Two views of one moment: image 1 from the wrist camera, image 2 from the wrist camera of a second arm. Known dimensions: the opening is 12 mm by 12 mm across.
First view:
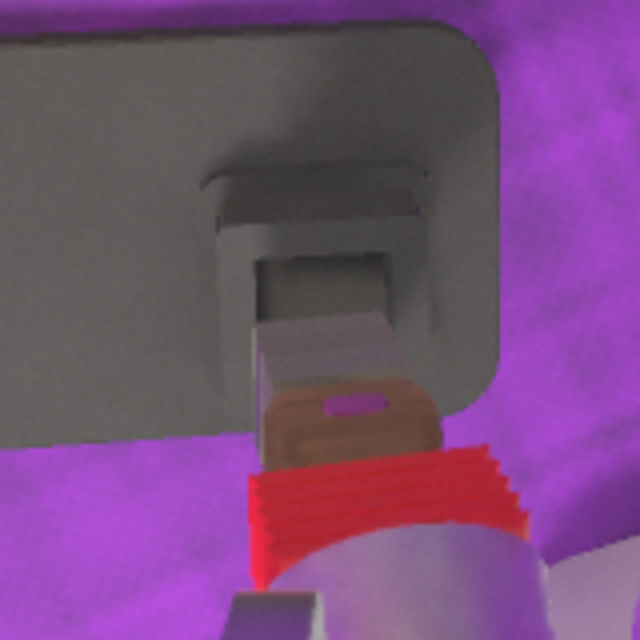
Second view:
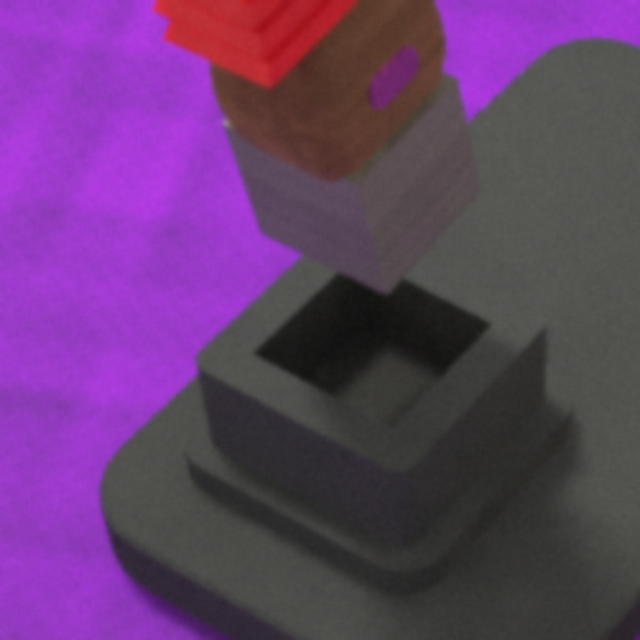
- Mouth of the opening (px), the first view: (325, 320)
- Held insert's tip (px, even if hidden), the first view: (317, 373)
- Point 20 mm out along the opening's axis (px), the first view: (342, 420)
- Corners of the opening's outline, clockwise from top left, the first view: (254, 259), (392, 251), (395, 378), (259, 388)
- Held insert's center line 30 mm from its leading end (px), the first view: (405, 594)
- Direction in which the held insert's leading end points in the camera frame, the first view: [-0.25, -0.27, 0.93]
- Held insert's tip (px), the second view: (372, 216)
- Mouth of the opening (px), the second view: (374, 338)
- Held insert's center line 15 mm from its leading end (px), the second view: (326, 46)
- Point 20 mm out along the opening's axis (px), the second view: (354, 118)
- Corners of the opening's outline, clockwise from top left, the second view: (252, 353), (356, 254), (492, 323), (392, 428)
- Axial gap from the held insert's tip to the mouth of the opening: 10.4 mm
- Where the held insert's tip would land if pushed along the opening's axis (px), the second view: (381, 324)
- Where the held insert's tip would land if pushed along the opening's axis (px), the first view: (310, 324)

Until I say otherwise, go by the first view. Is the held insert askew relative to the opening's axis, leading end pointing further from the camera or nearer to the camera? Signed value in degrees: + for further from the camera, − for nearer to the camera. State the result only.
-4.4

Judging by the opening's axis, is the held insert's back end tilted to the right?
Yes

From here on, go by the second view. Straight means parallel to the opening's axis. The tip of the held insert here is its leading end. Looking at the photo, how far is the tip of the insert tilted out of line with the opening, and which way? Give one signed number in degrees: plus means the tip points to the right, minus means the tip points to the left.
7.3°

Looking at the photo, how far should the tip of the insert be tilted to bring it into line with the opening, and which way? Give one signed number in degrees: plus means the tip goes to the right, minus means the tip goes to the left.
-7.3°
